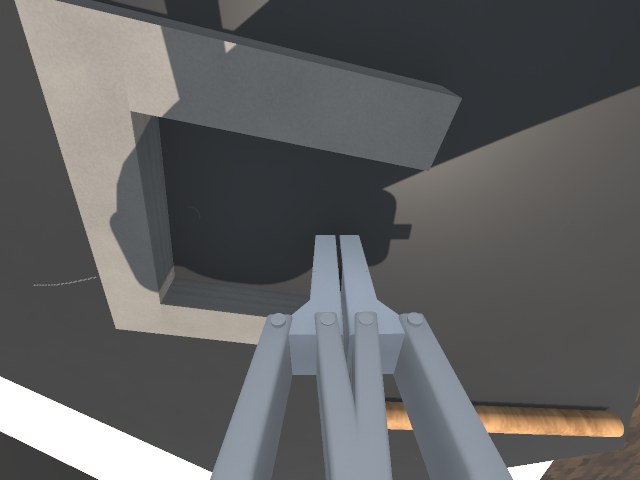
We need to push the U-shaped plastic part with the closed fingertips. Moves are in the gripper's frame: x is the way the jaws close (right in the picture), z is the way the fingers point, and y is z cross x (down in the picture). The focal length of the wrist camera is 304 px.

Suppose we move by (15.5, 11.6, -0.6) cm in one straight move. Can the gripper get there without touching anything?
Yes
